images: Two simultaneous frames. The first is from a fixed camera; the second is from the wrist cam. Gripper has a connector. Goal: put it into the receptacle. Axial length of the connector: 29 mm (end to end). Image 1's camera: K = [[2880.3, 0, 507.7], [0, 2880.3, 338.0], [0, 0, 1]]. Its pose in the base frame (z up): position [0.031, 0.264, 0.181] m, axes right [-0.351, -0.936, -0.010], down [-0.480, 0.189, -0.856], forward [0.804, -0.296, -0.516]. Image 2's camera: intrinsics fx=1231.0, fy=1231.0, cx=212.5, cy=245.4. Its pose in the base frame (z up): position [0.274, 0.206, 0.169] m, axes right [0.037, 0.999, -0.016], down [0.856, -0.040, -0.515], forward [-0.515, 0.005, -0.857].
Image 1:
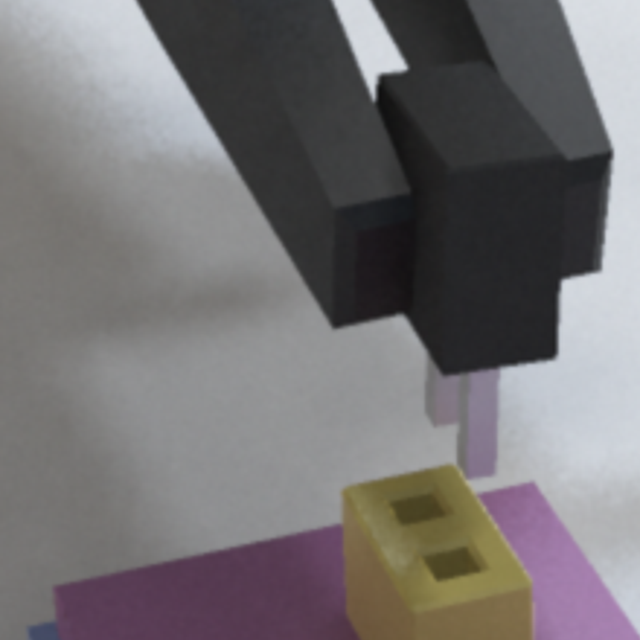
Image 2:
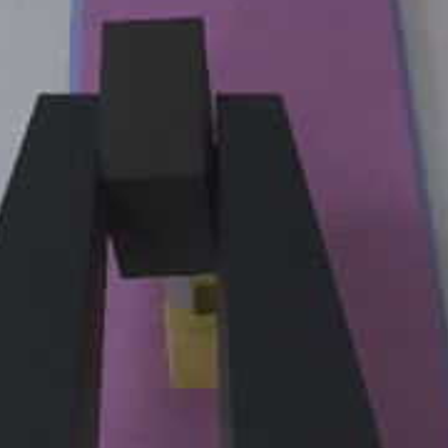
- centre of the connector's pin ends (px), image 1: (459, 443)
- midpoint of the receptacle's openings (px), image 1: (434, 531)
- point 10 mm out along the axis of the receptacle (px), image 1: (431, 423)
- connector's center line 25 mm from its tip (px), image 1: (467, 155)
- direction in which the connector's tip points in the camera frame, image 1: [-0.03, 0.87, 0.50]
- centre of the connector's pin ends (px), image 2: (179, 261)
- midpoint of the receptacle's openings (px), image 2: (210, 264)
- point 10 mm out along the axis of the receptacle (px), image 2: (208, 216)
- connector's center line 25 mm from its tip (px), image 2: (155, 118)
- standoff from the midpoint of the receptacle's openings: 5.8 mm
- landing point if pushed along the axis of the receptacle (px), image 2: (181, 287)
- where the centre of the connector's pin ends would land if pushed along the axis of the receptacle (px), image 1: (461, 504)

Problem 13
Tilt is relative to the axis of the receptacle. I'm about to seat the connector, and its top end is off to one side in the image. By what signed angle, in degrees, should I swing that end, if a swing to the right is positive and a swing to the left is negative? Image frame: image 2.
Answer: 3°

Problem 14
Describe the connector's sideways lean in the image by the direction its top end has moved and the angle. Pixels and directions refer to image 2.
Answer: Left, 3°

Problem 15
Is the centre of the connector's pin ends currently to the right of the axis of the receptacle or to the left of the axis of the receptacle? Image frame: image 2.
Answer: left

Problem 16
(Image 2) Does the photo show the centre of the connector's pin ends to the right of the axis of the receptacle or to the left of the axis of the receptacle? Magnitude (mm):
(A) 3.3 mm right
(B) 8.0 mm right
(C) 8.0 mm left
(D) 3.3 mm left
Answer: D

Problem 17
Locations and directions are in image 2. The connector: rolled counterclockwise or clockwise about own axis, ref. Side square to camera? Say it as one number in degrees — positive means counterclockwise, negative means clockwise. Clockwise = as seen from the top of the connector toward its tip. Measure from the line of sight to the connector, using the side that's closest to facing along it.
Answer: -8

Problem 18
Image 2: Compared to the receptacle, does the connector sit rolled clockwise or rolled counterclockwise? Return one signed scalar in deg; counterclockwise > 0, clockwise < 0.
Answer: -1

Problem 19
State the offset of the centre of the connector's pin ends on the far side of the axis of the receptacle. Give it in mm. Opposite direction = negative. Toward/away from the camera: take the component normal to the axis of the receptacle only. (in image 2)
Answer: -2.7

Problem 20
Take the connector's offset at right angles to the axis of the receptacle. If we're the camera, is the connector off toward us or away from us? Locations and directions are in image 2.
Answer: toward us

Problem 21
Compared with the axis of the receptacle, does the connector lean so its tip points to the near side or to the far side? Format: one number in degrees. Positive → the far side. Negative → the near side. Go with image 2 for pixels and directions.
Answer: 0

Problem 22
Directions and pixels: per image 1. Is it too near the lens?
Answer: No

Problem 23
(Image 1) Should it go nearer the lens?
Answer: Yes
